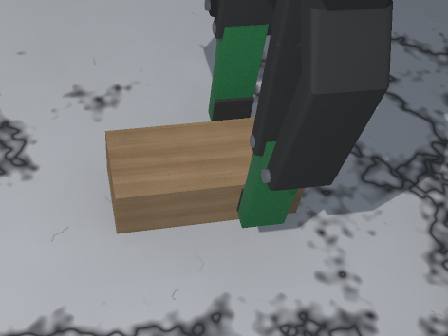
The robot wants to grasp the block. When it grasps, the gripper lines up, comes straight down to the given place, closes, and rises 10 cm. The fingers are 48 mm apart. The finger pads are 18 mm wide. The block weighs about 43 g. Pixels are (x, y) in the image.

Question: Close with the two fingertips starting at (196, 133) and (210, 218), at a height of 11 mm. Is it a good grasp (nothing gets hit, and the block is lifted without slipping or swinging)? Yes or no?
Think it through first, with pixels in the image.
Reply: Way in: clear.
The fingers overlap it by 14 mm from their tips.
Width at the pads: 37 mm
Once gripped, the pads press on it head-on.
Weight: about 43 g
Center of mass: (202, 172), 1 mm horizontally from the middle of where it's gripped
The pads can hold that.
Answer: Yes
